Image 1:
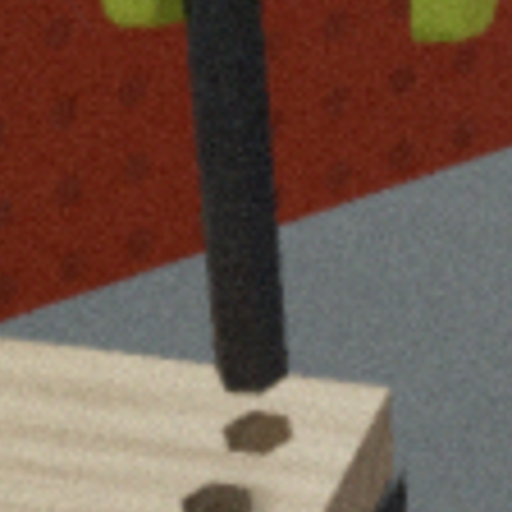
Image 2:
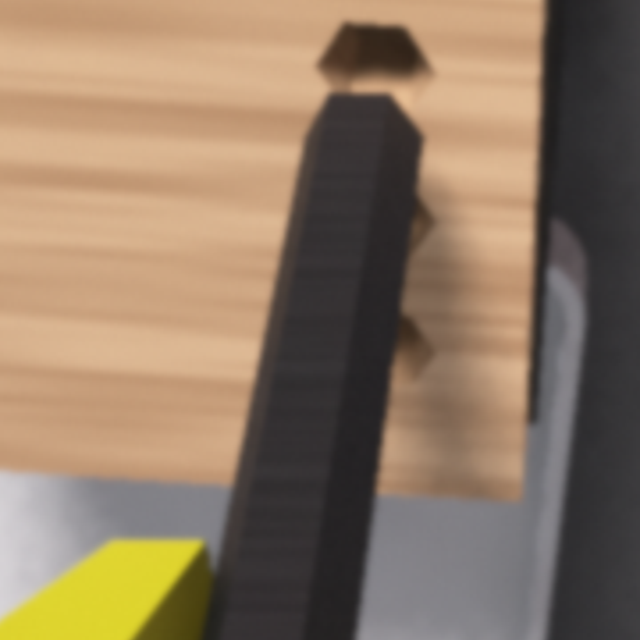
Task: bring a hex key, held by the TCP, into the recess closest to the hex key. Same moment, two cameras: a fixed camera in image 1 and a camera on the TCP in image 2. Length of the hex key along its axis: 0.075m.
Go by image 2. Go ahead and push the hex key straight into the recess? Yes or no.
No. Turn the hex key 5° clockwise, as seen from its tail end. Then guide it straight in.

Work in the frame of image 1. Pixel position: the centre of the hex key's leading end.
(252, 377)

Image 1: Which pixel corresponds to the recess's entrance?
(257, 432)

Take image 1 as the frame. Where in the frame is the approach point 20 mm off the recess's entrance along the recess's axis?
(245, 297)

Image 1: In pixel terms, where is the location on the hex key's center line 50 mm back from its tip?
(222, 9)

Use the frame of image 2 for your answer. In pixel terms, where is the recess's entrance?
(376, 70)

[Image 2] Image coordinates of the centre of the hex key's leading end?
(365, 132)

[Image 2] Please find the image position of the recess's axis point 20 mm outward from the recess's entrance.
(349, 219)

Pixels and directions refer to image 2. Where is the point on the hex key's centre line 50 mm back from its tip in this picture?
(286, 597)

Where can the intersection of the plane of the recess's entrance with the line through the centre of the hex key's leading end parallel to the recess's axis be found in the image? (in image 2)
(376, 72)

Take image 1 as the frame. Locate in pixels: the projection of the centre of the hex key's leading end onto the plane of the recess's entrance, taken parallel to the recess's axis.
(257, 433)
